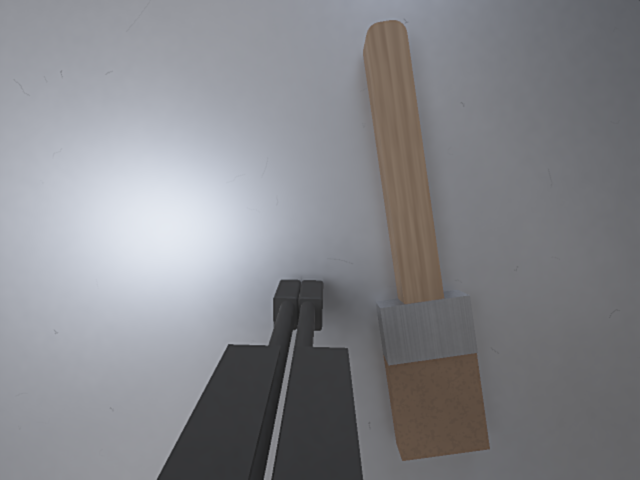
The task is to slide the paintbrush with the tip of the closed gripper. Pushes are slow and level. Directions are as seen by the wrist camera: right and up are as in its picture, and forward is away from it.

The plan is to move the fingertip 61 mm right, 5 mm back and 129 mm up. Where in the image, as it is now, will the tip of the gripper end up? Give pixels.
[435, 13]

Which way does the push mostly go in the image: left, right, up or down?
up

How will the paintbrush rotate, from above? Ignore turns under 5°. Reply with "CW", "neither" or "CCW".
CW
